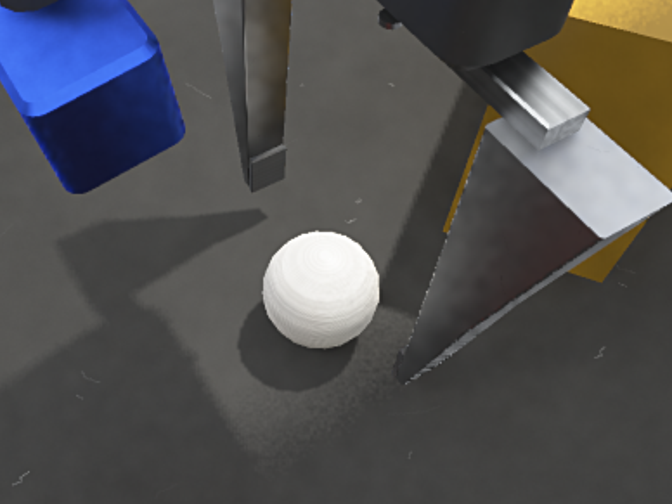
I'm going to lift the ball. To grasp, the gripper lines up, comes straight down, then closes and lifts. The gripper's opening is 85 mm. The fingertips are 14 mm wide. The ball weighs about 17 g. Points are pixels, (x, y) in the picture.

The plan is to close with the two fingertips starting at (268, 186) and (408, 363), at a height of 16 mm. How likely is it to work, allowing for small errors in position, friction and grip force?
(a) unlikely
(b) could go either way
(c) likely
c
